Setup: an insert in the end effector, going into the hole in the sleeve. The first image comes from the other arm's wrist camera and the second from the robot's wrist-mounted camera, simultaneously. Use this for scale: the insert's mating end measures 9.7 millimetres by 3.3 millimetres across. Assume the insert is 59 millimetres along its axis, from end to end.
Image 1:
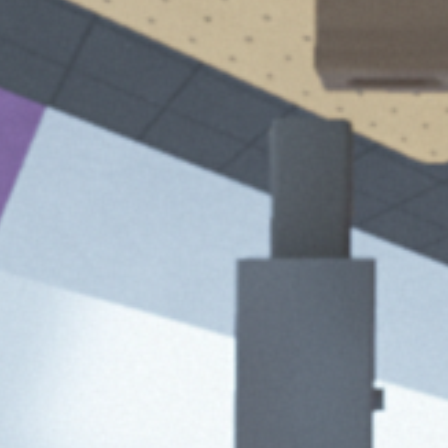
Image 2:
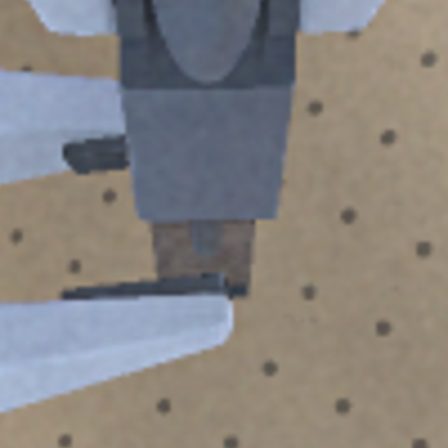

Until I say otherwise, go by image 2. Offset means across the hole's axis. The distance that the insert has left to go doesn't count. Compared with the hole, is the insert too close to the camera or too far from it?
Too close
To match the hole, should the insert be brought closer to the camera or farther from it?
Farther
